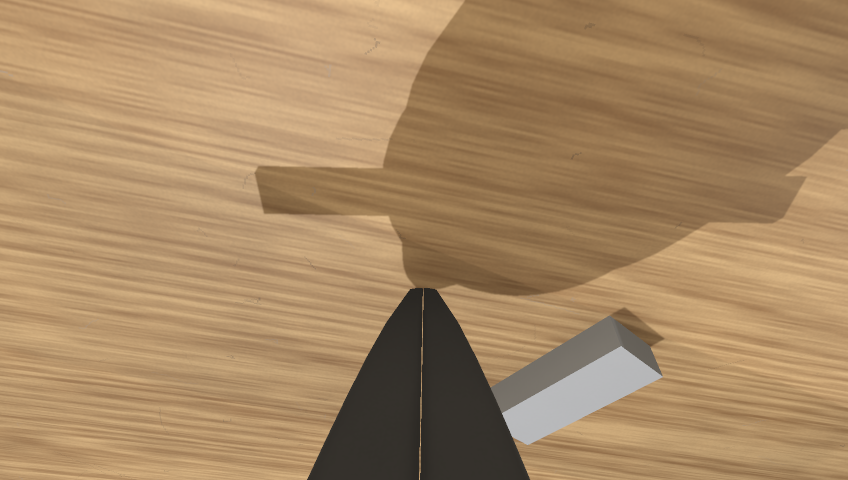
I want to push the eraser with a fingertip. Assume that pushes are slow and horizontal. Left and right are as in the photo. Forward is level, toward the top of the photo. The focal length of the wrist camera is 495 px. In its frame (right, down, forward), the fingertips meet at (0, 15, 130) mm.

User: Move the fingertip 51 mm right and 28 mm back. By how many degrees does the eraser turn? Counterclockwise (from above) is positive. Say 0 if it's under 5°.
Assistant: -30
